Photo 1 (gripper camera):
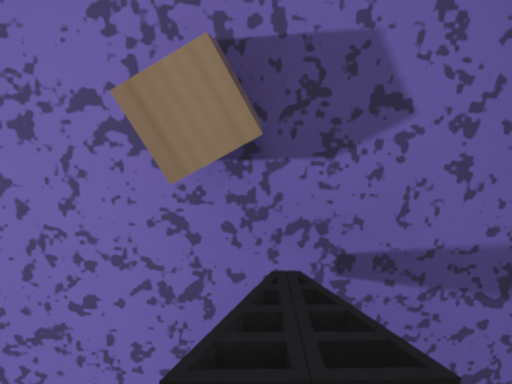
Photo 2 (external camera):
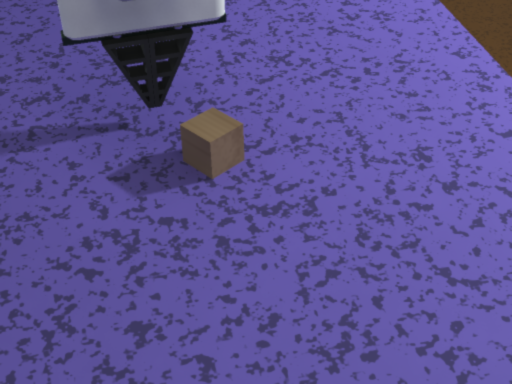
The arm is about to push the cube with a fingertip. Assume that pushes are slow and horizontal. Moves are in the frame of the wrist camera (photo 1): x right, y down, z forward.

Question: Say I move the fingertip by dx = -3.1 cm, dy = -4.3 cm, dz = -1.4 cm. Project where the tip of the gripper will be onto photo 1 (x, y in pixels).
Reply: (171, 129)

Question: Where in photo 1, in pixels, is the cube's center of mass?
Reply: (195, 107)

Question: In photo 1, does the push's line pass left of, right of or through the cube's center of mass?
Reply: Left of it

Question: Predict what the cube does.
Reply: It slides, and turns clockwise by about 30° (seen from above).
